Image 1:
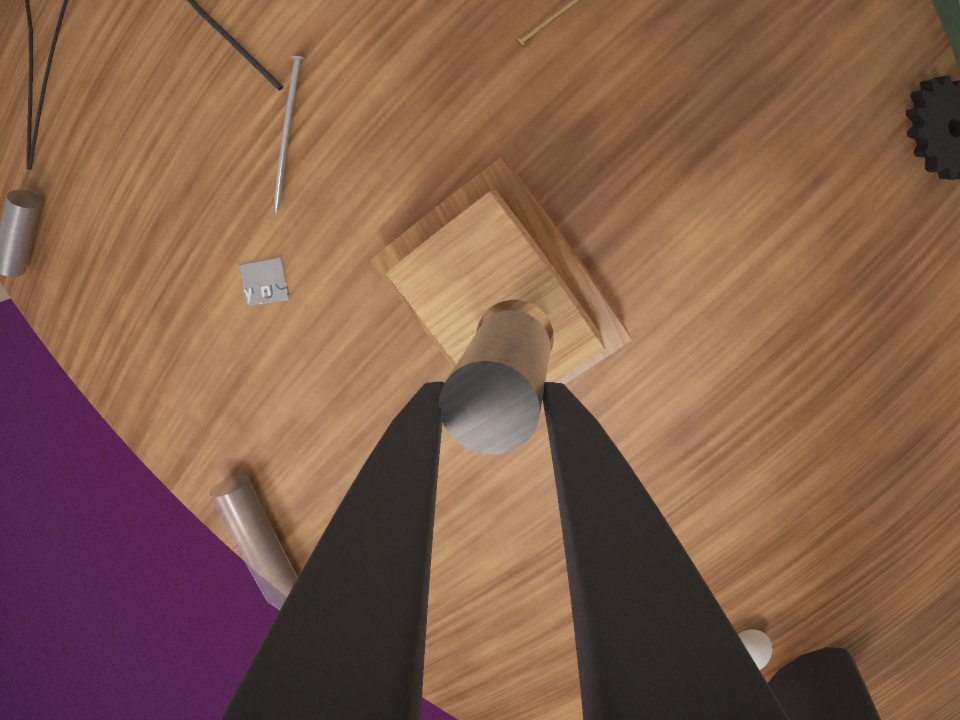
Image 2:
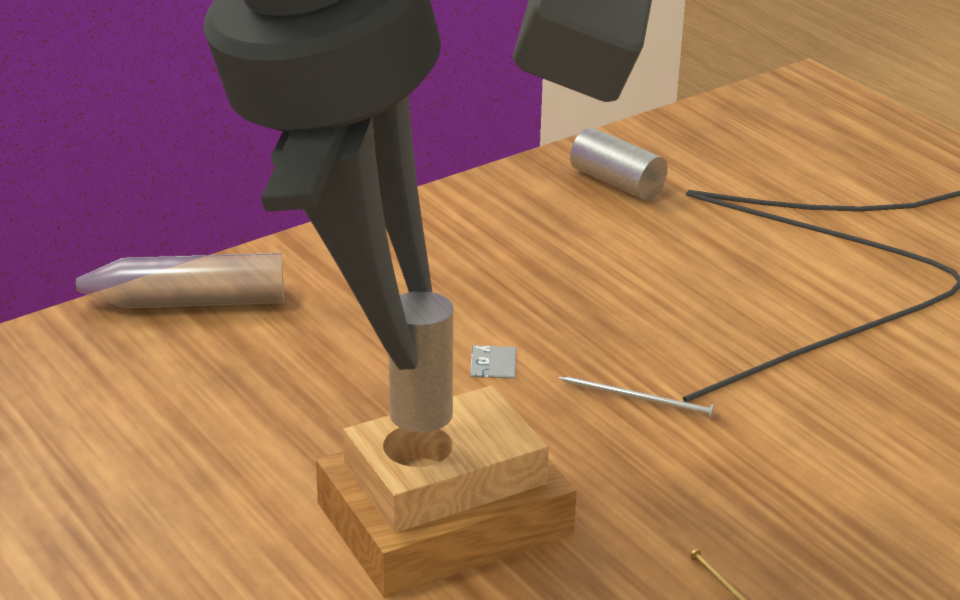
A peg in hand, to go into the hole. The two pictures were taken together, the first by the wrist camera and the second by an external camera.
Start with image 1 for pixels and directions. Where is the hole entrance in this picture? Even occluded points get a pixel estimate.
(514, 337)
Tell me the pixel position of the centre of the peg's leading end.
(512, 347)
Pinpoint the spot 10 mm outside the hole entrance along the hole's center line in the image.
(512, 346)
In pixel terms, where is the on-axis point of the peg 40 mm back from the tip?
(493, 397)
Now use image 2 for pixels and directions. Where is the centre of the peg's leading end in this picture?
(421, 414)
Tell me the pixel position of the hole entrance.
(417, 445)
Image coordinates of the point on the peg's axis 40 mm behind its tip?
(420, 325)
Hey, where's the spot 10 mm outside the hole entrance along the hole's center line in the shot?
(417, 424)
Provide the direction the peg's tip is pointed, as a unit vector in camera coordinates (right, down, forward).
[-0.01, 0.86, 0.51]
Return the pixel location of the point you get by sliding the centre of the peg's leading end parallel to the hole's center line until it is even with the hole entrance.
(421, 446)
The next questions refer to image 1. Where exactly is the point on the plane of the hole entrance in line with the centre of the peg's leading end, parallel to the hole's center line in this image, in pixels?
(515, 334)
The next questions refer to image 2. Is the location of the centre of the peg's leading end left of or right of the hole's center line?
Right
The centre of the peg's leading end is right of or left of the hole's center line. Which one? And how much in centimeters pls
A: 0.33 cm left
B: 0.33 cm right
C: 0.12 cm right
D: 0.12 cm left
C
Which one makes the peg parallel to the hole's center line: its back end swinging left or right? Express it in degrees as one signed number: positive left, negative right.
0
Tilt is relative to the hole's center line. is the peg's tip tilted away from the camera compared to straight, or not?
no
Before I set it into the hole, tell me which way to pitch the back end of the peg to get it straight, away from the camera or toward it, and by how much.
Toward the camera by 2°
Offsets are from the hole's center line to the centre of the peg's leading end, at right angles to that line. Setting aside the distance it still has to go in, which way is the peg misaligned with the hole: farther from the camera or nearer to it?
Nearer
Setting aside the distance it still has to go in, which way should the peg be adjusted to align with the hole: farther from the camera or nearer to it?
Farther
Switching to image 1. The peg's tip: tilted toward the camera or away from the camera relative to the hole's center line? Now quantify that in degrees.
Toward, 1 deg
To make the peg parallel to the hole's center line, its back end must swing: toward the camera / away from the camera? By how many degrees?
Toward, 1 deg
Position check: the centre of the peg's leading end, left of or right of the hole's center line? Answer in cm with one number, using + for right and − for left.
0.01
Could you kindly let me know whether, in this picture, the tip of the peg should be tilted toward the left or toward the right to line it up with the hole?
The tip should be tilted toward the left.
